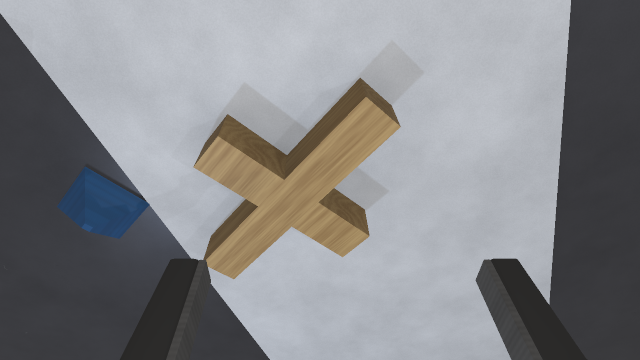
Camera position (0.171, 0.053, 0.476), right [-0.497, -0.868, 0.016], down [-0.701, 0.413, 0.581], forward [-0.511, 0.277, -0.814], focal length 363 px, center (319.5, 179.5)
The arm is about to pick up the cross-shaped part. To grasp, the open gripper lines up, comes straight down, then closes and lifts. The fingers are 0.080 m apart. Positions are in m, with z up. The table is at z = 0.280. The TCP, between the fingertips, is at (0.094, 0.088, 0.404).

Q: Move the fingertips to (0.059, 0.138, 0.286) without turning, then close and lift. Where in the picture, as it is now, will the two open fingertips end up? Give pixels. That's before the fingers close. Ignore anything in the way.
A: (225, 183) and (349, 184)

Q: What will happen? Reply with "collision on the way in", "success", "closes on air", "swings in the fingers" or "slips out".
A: success
